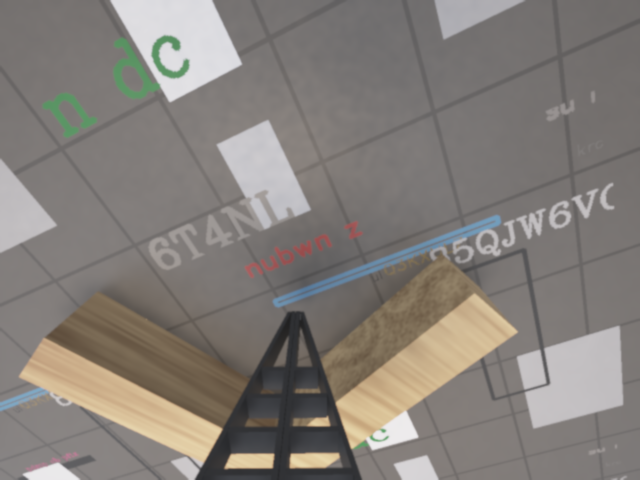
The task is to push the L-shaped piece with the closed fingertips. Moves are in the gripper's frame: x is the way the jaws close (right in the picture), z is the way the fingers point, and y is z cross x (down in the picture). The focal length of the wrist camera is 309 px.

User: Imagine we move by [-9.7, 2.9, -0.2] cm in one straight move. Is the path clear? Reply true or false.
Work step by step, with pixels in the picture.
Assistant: Path of the gripper's tip: [296, 319] to [78, 375]
Height above the table: 1.3 cm to 1.5 cm
After 5.5 cm, a finger hits the L-shaped piece at [141, 387].
Answer: false
